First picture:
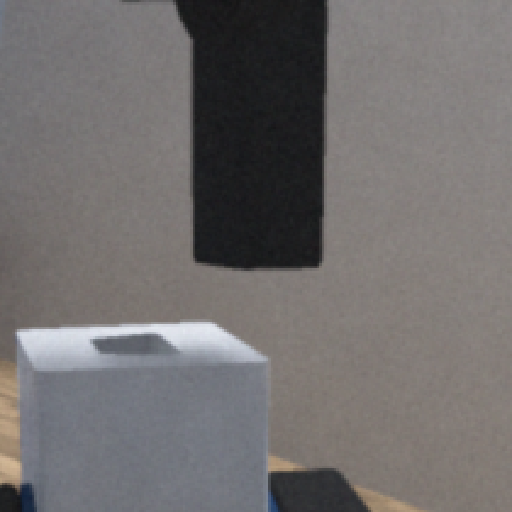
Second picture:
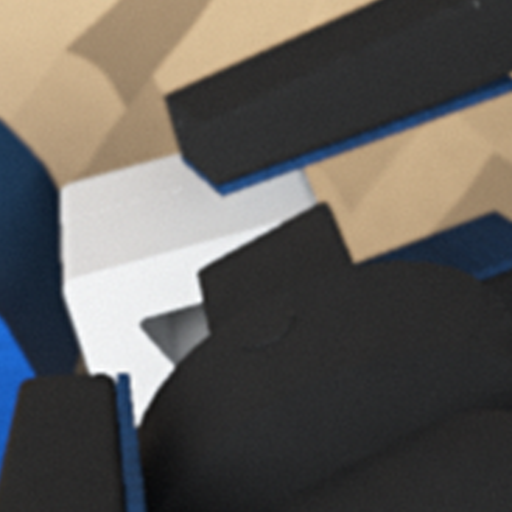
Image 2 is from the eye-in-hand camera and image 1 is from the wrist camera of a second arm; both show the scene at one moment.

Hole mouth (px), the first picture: [132, 344]
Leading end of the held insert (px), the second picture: [274, 259]
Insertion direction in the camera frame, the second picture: [-0.12, -0.46, 0.88]
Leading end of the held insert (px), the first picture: [248, 264]
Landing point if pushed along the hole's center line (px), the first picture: [248, 351]
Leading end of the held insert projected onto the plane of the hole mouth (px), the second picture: [265, 232]
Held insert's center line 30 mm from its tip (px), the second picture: [327, 425]
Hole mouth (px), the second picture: [215, 328]

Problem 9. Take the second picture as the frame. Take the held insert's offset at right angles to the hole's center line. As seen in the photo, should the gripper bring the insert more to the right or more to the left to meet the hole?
It should bring it more to the left.

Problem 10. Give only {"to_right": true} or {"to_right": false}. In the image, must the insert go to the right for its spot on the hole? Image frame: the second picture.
{"to_right": false}

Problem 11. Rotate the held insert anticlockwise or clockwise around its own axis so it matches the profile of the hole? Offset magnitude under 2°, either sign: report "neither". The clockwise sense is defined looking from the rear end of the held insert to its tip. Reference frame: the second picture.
Clockwise

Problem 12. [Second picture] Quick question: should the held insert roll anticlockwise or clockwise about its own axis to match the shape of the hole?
Clockwise
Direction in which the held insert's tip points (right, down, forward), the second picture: [-0.12, -0.46, 0.88]
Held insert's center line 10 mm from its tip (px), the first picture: [249, 112]
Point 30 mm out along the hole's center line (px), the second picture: [253, 498]

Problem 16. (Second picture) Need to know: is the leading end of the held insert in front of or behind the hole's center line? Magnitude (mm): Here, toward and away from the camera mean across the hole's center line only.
In front, 7.4 mm

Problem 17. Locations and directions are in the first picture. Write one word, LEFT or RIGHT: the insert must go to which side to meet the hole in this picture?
LEFT

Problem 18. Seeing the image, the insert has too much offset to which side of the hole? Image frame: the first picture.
The right

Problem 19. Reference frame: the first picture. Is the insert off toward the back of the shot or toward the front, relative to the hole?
Toward the front

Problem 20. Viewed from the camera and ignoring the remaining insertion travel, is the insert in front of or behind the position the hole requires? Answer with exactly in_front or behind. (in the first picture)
in_front
